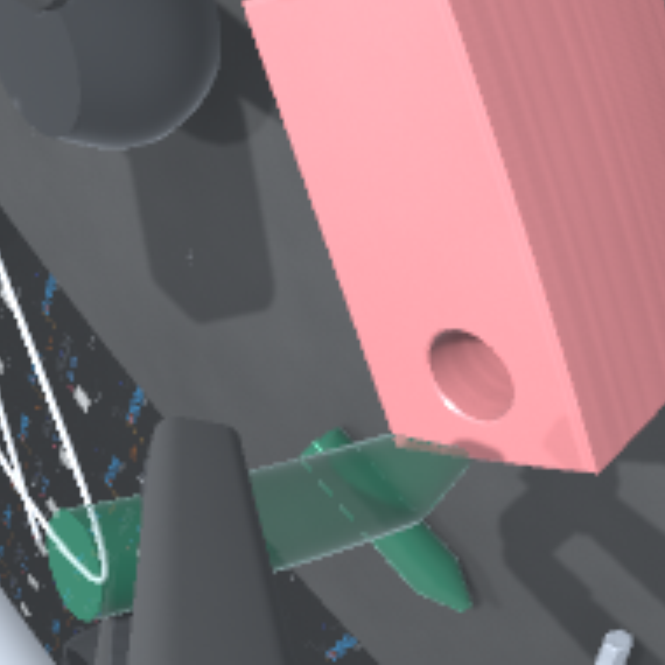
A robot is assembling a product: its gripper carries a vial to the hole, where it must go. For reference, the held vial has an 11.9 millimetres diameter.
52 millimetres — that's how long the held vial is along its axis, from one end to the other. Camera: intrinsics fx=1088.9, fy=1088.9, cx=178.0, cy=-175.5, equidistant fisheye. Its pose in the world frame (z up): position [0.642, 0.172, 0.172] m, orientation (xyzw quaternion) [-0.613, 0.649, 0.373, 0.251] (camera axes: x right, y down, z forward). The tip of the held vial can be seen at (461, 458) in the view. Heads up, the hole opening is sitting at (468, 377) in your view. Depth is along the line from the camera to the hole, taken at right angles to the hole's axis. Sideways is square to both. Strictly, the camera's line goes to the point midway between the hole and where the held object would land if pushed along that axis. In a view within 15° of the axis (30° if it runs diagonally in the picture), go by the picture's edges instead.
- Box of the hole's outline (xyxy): [427, 331, 512, 422]
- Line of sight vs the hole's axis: 52°
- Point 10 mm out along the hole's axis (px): (417, 416)
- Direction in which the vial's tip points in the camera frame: [0.85, 0.11, 0.51]
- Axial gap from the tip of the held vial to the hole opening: 9.5 mm
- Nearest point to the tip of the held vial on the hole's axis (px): (420, 414)
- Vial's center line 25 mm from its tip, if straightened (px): (315, 570)
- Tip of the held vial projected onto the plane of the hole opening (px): (508, 419)
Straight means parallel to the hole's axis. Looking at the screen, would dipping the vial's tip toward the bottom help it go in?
No
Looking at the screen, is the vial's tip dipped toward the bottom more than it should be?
Yes
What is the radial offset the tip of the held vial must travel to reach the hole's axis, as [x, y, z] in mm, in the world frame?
[4.2, 6.7, 0.0]
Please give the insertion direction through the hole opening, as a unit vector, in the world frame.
[0.00, 0.00, -1.00]
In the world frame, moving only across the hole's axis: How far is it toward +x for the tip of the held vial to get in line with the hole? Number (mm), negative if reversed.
4.2
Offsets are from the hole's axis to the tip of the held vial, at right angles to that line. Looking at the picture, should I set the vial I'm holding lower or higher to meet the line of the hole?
higher
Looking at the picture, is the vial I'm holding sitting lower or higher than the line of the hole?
lower
